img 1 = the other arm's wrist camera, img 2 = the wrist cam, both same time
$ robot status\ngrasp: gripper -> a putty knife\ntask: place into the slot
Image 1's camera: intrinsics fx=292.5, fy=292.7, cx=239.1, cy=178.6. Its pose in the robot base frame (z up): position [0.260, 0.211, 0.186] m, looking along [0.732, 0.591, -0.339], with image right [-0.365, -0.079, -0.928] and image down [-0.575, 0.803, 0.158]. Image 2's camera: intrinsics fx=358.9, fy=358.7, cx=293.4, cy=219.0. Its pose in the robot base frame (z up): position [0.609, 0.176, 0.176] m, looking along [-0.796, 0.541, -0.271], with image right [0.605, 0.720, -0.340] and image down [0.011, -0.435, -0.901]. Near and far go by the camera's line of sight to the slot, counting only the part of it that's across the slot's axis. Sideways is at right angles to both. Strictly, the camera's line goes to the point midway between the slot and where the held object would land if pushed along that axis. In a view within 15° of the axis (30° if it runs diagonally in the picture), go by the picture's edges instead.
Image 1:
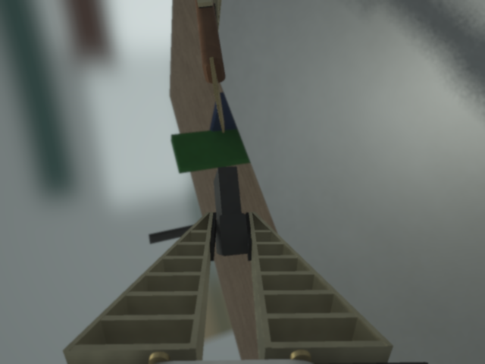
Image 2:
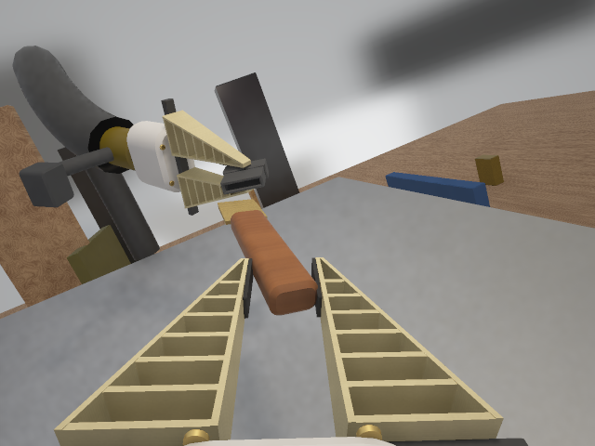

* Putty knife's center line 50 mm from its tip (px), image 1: [212, 58]
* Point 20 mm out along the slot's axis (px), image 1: [220, 138]
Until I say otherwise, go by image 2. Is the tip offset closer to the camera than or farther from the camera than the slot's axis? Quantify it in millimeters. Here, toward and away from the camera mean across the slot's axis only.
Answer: Farther, 1.5 mm
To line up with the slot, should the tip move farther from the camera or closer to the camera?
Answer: Closer
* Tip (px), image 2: [235, 201]
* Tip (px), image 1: [220, 119]
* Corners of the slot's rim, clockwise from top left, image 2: [224, 185], [259, 178], [260, 184], [225, 191]
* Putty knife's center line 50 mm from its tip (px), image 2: [252, 229]
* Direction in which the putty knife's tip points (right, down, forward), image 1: [0.14, 0.86, -0.49]
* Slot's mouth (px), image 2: [242, 185]
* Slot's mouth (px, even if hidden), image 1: [224, 174]
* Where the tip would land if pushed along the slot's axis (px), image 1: [225, 173]
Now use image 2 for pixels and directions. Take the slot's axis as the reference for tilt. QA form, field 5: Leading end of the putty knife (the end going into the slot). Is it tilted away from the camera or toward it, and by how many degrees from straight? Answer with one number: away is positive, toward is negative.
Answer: 9°
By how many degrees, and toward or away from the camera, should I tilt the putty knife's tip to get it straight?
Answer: 9 degrees, toward the camera.
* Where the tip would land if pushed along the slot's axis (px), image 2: [240, 186]
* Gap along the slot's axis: 30.2 mm
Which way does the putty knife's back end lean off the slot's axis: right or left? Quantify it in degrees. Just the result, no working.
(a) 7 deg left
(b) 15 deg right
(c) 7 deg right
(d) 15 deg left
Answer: b
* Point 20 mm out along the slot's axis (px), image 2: [239, 194]
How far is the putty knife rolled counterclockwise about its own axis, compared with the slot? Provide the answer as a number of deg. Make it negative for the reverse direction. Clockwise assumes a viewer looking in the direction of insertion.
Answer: -12
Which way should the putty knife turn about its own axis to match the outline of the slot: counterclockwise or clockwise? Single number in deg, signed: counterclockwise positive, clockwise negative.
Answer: 12
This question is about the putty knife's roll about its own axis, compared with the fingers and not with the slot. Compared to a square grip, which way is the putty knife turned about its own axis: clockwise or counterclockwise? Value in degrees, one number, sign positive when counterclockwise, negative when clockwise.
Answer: 0
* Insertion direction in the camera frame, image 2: [-0.03, -0.41, 0.91]
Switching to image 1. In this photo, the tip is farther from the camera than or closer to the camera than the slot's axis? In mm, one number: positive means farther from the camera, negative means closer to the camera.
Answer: -1.8
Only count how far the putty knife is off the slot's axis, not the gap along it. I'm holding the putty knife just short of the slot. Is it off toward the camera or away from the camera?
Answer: It's off toward the camera.
